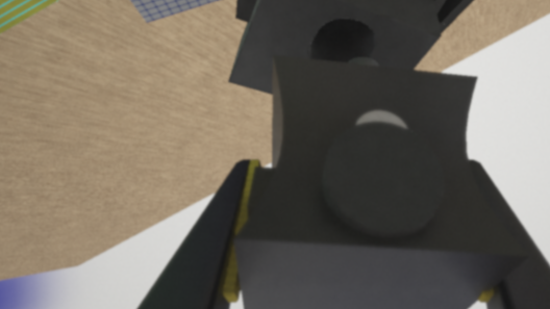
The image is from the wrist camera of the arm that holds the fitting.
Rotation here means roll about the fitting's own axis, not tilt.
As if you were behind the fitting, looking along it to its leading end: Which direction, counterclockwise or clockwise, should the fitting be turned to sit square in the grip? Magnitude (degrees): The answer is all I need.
counterclockwise, 9°
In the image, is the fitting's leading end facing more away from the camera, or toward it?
away
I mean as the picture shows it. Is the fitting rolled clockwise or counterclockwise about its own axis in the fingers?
clockwise
